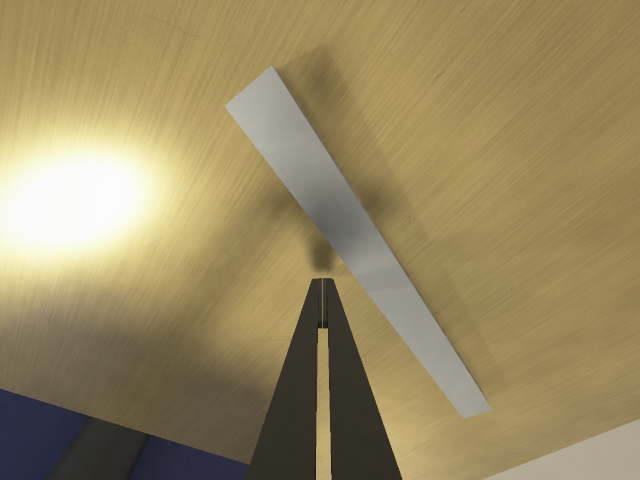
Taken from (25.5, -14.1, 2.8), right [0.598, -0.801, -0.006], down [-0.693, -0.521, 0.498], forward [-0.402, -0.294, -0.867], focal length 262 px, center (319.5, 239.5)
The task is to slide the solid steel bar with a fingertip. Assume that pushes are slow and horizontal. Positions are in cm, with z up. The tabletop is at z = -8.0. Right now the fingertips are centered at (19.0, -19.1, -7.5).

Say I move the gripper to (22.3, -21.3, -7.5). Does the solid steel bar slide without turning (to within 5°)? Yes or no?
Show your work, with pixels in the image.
The push goes from (322, 281) to (403, 258).
In the image, it goes mostly right.
The center of mass is at (401, 301).
The push's line passes above the center of mass.
Pushing right, above the center of mass, turns it clockwise.
Answer: No
